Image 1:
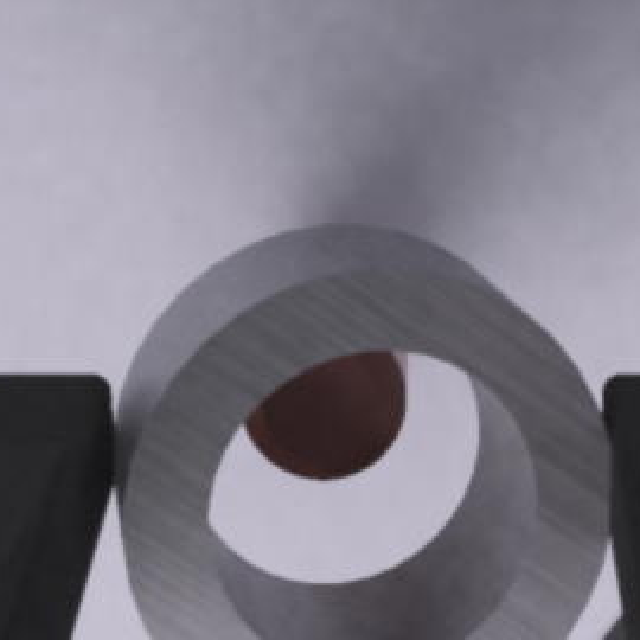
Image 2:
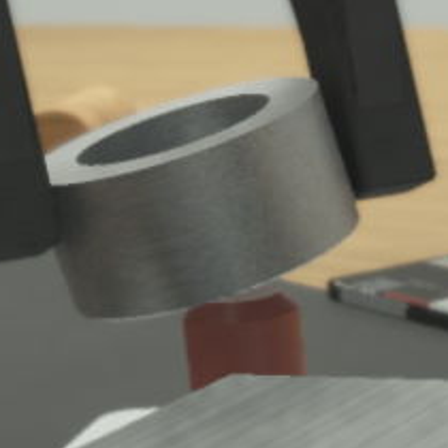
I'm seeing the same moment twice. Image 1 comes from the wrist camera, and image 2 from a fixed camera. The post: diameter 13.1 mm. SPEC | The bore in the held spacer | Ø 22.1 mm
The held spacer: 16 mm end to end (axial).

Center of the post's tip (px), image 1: (321, 406)
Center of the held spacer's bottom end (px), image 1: (335, 441)
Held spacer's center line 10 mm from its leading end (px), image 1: (360, 485)
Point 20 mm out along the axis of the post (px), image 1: (304, 491)
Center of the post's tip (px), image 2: (238, 293)
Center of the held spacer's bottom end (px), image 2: (218, 261)
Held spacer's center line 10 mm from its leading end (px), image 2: (189, 177)
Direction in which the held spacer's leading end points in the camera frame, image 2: [0.27, 0.90, 0.33]
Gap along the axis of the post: 0.0037 m
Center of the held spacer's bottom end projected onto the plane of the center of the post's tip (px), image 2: (222, 293)
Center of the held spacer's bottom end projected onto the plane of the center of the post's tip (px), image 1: (338, 426)
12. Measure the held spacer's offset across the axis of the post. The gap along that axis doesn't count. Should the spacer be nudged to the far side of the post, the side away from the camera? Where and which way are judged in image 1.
No
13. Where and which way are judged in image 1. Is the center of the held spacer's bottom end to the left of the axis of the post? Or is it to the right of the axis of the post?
Right
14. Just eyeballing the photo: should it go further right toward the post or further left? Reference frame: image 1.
It should go further left.
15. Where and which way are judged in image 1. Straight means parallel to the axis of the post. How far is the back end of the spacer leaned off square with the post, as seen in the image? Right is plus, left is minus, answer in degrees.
12°
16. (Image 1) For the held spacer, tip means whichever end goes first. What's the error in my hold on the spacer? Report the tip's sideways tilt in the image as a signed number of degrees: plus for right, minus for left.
-12°
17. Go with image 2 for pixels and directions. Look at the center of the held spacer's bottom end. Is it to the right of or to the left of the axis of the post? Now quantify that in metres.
0.0018 m left
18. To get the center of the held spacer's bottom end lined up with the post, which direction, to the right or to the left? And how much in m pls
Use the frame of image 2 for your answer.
0.0018 m right
